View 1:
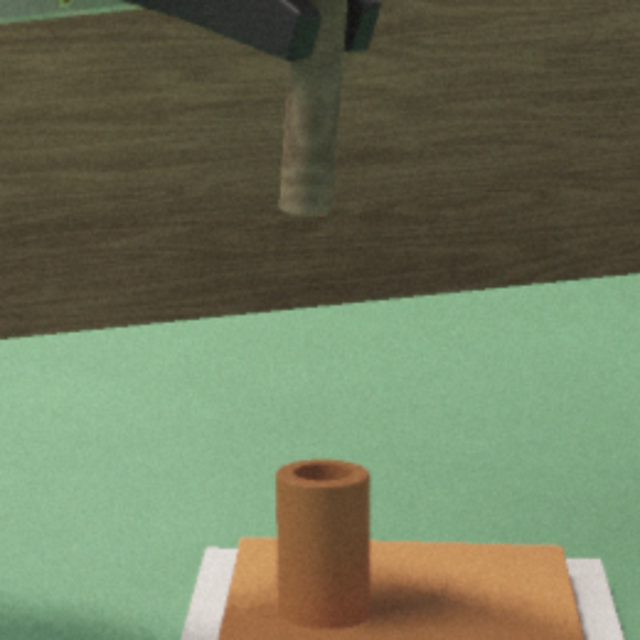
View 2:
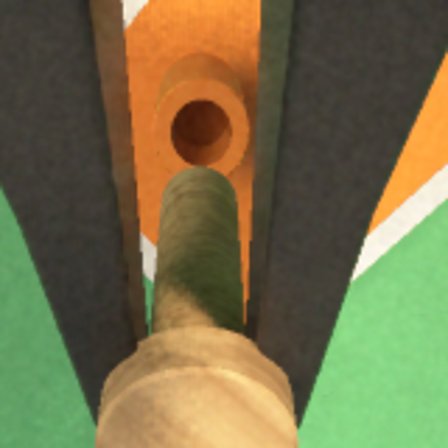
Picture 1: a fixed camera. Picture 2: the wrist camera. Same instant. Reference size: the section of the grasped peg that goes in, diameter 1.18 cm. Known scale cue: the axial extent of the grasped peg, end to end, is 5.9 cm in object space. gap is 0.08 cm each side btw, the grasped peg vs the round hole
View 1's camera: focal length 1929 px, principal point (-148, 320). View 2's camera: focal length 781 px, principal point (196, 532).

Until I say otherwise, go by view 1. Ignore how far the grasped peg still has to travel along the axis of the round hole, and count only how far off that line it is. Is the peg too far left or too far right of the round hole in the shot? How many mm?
Left, 3.0 mm
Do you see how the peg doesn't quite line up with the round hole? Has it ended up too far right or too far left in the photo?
It's ended up too far left.
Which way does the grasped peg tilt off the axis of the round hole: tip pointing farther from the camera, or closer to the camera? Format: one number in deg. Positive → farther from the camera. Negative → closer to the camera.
6
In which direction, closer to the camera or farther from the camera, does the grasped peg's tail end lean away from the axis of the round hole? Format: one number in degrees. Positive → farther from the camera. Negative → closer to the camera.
-6
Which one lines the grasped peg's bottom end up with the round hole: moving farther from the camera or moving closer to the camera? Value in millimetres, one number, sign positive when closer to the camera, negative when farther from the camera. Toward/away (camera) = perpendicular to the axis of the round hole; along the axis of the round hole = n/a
1.7
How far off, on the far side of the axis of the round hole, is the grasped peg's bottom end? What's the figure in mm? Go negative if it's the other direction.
1.7
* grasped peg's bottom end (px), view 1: (305, 210)
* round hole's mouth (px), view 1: (322, 472)
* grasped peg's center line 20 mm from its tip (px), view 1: (311, 124)
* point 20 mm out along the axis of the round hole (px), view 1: (321, 389)
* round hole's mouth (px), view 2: (201, 133)
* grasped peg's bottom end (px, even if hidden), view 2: (199, 203)
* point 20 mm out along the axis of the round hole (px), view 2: (202, 157)
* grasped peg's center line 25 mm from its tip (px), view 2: (198, 284)
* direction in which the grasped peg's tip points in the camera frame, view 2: [0.01, -0.72, 0.69]
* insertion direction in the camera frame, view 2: [-0.01, -0.63, 0.78]
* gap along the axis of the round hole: 61.6 mm
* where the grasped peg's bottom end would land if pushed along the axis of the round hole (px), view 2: (196, 117)
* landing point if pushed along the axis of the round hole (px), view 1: (309, 469)
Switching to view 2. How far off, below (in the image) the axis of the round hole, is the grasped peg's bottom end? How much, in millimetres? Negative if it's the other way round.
-3.3
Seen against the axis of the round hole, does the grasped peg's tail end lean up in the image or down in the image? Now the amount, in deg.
7° down
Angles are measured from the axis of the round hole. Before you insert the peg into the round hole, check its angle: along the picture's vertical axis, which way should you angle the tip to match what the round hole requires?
Down
